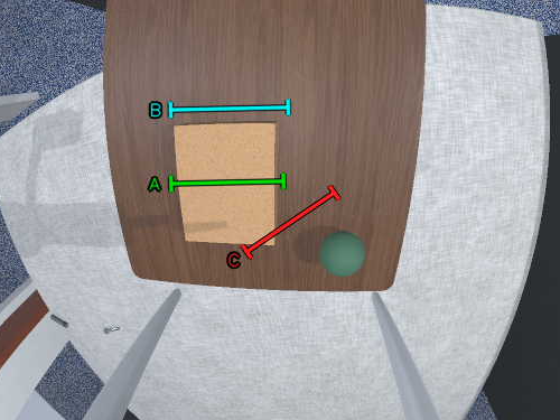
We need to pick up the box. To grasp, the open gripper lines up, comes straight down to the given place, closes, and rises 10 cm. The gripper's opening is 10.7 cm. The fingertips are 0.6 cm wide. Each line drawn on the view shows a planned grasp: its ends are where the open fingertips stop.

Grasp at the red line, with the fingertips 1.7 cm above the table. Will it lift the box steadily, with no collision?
No
